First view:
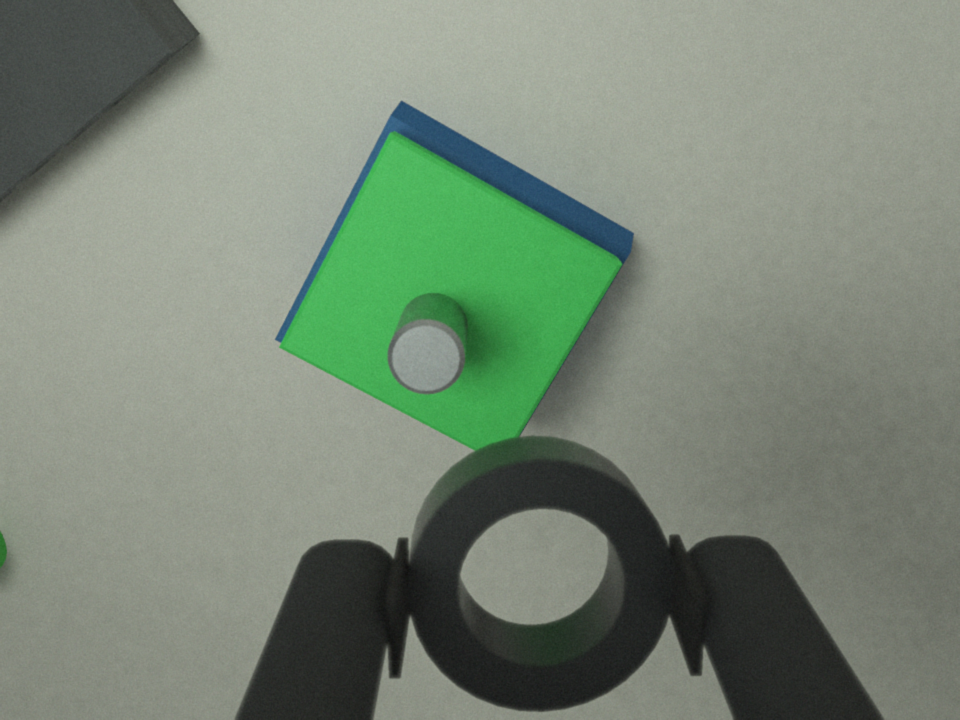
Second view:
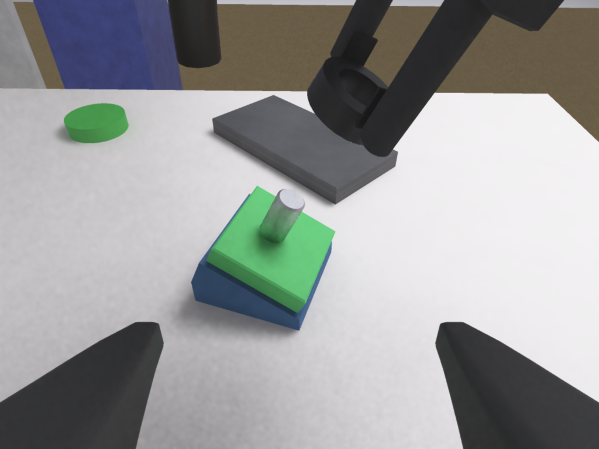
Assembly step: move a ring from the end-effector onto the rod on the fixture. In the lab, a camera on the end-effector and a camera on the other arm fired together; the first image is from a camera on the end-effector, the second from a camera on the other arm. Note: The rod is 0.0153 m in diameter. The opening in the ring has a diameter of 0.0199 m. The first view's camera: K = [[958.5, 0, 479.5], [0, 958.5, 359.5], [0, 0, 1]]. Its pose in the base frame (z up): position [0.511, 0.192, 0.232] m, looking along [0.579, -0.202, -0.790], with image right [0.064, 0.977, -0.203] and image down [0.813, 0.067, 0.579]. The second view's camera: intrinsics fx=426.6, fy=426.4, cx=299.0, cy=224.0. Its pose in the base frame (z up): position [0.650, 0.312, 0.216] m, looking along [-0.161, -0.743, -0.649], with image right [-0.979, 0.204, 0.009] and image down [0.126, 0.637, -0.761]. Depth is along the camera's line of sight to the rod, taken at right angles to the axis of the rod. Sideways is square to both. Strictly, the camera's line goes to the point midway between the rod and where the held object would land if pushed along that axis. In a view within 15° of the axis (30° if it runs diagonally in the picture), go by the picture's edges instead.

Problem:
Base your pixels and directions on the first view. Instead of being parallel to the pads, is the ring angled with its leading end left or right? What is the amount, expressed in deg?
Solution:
3° left

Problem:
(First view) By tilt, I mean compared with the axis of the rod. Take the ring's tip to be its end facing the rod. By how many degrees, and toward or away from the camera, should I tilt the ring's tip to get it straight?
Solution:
5 degrees, toward the camera.

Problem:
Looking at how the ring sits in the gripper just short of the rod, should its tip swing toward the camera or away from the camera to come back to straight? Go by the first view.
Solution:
Its tip should swing 5° toward the camera.

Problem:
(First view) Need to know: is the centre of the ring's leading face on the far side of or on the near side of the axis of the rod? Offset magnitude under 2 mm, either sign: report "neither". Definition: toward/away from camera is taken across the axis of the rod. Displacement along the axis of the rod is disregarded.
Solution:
far side

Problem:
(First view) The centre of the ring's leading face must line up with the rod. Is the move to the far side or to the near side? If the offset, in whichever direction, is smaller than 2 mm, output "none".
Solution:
near side
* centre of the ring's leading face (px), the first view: [532, 553]
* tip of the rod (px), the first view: [425, 358]
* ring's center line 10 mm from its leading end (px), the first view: [540, 584]
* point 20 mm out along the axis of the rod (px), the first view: [418, 388]
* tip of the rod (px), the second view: [291, 198]
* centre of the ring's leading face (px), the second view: [345, 112]
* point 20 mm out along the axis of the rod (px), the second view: [307, 170]
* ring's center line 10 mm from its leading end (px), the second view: [361, 91]
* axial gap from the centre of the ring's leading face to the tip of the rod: 66 mm
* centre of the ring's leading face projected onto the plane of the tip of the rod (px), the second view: [279, 224]
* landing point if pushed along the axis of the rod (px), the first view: [517, 400]
